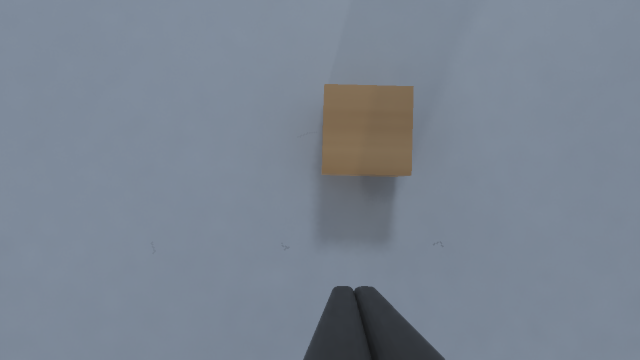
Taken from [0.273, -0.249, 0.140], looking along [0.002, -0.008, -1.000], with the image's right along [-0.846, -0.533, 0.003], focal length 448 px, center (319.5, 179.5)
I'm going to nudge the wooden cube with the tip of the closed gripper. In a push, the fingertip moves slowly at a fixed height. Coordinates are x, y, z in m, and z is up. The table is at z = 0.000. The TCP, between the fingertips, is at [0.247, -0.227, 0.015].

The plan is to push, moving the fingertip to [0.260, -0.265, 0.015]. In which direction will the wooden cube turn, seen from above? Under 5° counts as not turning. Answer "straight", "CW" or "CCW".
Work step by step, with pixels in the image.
The push goes from [353, 298] to [388, 160].
In the image, it goes mostly up.
The center of mass is at [363, 134].
The push's line passes right of the center of mass.
Pushing up, right of the center of mass, turns it counterclockwise.
Answer: CCW

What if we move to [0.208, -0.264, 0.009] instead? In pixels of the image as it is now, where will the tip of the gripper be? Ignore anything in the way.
[530, 257]

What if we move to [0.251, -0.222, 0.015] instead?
[333, 305]
